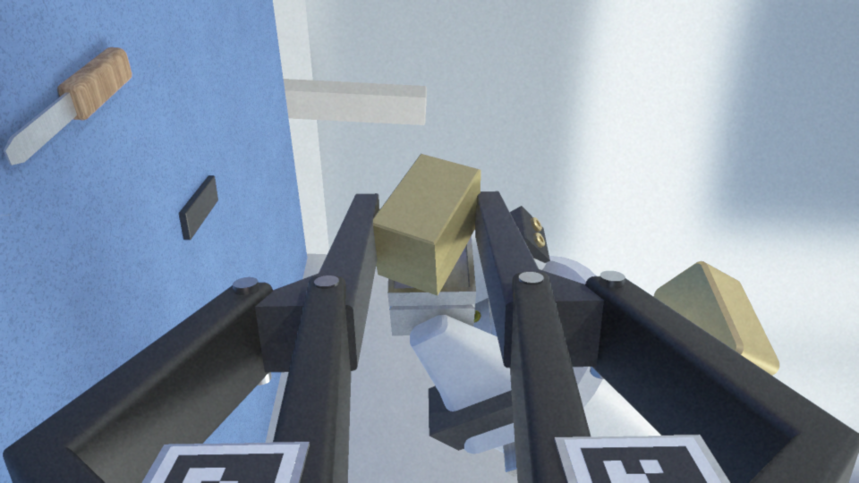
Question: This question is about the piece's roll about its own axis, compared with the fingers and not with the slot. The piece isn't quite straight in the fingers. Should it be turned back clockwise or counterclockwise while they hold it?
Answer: It should be turned back counterclockwise, 26 degrees.

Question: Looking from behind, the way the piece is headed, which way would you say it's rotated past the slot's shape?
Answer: Clockwise.

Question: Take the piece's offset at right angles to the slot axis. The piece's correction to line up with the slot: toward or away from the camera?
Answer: Away

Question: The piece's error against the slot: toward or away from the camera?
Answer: Toward

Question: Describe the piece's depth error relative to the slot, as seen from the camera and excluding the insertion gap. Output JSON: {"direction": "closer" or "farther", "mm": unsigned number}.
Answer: {"direction": "closer", "mm": 7}

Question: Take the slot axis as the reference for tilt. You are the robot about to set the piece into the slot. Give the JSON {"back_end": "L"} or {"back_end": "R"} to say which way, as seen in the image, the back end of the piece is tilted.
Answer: {"back_end": "L"}

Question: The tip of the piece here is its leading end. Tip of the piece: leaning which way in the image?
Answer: Right

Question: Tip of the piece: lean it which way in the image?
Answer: Left
